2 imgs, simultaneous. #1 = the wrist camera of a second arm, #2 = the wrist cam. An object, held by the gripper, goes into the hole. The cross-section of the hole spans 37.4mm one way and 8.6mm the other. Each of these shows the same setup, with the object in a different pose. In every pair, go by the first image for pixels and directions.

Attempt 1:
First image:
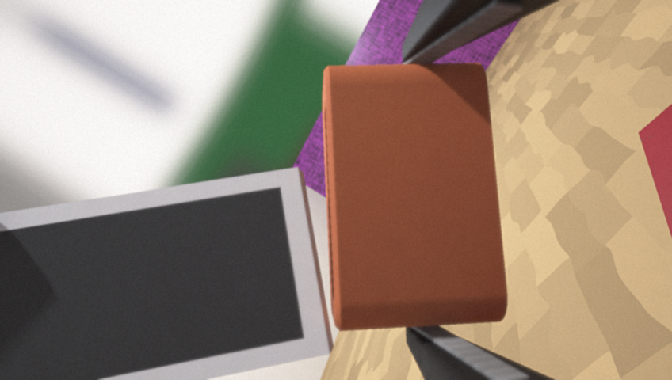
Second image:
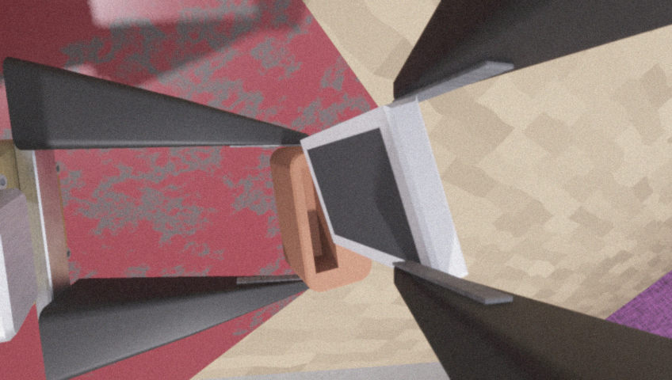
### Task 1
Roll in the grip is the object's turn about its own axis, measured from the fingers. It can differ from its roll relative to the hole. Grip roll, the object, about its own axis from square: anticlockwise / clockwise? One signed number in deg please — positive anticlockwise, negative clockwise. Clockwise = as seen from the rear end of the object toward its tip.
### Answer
19
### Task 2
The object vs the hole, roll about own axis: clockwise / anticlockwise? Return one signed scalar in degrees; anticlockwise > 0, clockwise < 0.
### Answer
9
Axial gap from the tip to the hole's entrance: 2.7 mm

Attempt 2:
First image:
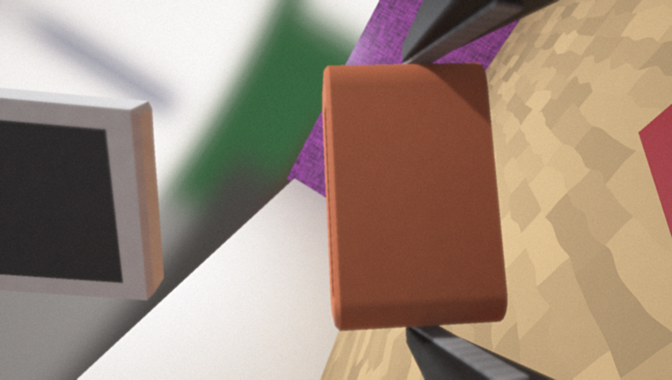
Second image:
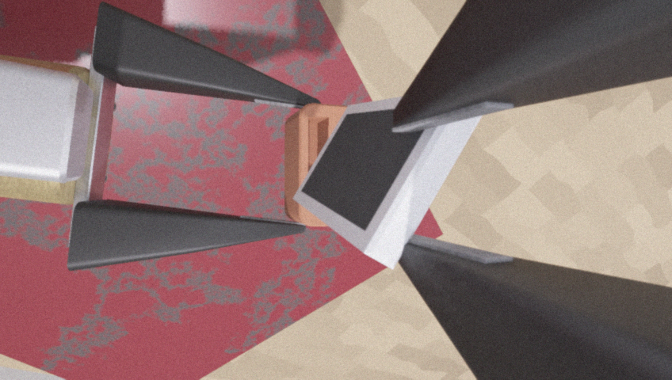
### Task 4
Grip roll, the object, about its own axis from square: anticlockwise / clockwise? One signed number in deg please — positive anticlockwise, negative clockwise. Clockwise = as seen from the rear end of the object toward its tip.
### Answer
-30
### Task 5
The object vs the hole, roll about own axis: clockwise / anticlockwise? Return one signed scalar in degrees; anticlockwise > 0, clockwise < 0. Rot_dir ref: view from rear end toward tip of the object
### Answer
-30
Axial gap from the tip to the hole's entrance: 31.5 mm
